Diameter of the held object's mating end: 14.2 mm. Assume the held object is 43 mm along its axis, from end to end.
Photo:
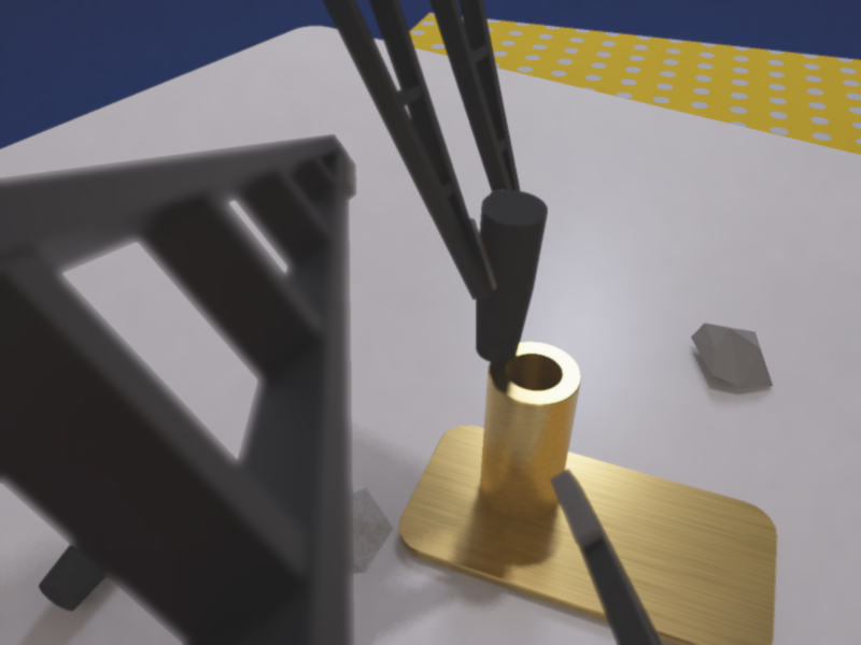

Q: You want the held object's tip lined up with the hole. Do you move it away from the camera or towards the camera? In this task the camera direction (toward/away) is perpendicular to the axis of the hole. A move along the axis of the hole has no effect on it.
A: Towards
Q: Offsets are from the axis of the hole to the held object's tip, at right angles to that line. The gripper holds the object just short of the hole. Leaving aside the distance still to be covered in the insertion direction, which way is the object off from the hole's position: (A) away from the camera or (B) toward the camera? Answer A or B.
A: A
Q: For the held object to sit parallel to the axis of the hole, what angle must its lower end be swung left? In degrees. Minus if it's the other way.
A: -2
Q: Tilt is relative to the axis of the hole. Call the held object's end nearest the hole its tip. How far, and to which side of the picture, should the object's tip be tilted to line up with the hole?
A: 2° to the right
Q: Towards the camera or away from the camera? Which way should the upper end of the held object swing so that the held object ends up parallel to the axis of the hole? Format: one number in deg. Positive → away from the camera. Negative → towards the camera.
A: +1
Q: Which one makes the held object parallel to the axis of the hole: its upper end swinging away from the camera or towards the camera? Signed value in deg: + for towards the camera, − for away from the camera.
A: -1
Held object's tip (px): [496, 348]
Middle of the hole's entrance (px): [534, 371]
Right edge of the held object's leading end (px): [517, 351]
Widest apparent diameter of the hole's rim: 59 px
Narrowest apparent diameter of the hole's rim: 39 px
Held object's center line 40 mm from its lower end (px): [513, 219]
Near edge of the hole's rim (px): [533, 391]
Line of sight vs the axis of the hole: 48 degrees
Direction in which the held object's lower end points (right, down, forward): [-0.04, 0.76, 0.65]
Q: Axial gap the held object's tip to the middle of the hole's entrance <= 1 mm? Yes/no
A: No
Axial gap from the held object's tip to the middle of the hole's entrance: 3.1 mm
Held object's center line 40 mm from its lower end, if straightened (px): [507, 216]
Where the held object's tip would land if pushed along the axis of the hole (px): [496, 357]
